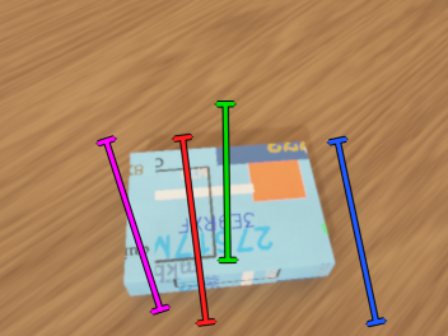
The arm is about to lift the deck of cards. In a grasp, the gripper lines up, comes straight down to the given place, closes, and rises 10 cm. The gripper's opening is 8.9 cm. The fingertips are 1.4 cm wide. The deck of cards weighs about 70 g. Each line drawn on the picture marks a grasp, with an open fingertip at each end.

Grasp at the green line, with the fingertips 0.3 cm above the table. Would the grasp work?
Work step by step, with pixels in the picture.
Open fingertips: [225, 104] and [227, 260]
Way in: a finger hits the deck of cards at [215, 249].
Answer: No
